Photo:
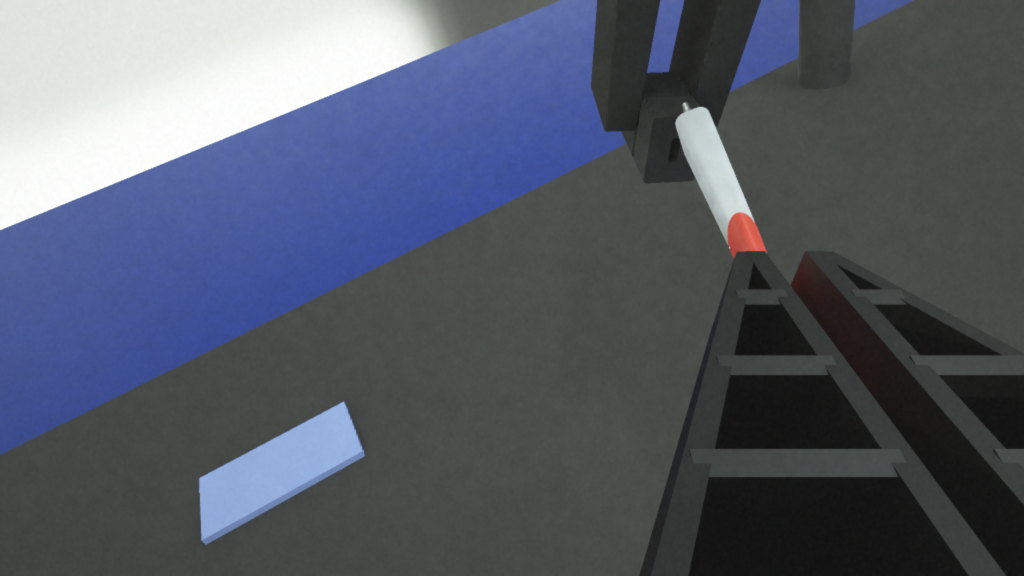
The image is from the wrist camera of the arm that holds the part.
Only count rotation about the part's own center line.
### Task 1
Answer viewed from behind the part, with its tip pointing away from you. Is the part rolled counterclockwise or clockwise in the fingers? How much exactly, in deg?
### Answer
25° counterclockwise
